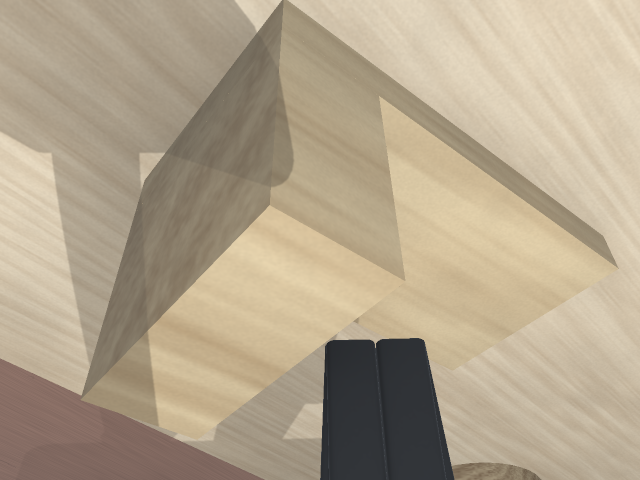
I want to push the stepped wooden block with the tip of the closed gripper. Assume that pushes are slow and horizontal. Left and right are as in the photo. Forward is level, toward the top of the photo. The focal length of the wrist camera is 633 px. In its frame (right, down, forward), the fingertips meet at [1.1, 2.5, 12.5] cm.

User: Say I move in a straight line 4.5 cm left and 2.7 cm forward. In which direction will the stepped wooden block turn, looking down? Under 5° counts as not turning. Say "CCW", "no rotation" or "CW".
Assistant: no rotation

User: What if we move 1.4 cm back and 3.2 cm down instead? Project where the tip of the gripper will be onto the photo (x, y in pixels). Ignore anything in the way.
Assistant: [361, 290]

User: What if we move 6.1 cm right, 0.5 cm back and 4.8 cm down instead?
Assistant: [594, 215]

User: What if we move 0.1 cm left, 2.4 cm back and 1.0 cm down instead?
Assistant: [361, 387]

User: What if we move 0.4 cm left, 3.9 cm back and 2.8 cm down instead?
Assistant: [343, 362]

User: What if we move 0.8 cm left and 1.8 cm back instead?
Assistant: [330, 414]

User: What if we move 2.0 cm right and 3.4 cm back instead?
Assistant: [449, 447]
